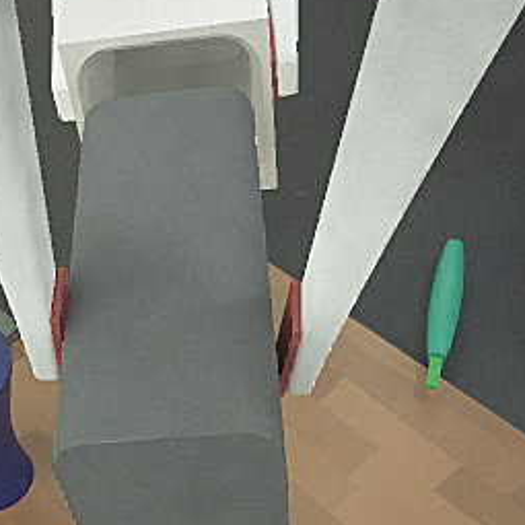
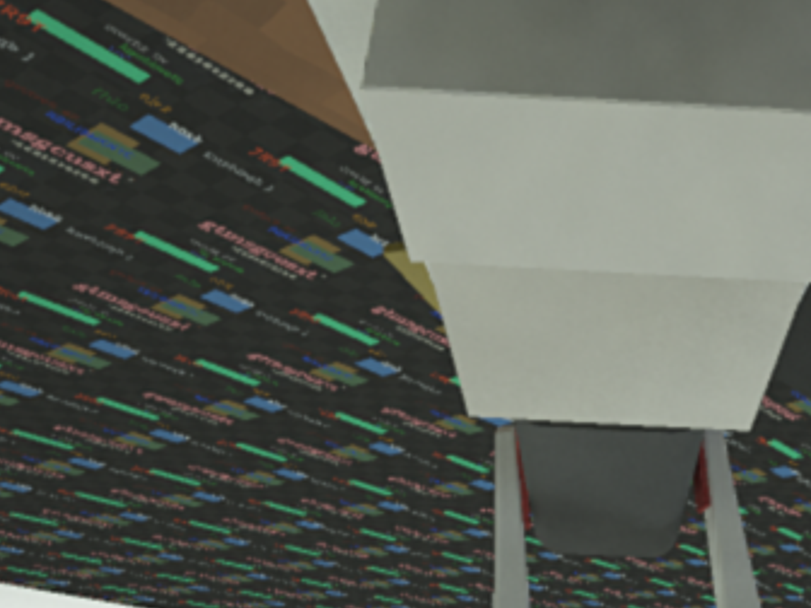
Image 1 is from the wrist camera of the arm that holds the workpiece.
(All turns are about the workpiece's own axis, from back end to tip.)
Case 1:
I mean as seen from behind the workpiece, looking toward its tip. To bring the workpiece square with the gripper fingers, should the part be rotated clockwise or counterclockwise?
Clockwise
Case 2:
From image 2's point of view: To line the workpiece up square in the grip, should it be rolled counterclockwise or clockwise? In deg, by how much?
Counterclockwise, 9.4°
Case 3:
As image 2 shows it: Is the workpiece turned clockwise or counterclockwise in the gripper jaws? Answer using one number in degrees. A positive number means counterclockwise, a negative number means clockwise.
-9.4
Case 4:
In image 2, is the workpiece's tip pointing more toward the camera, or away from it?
Toward
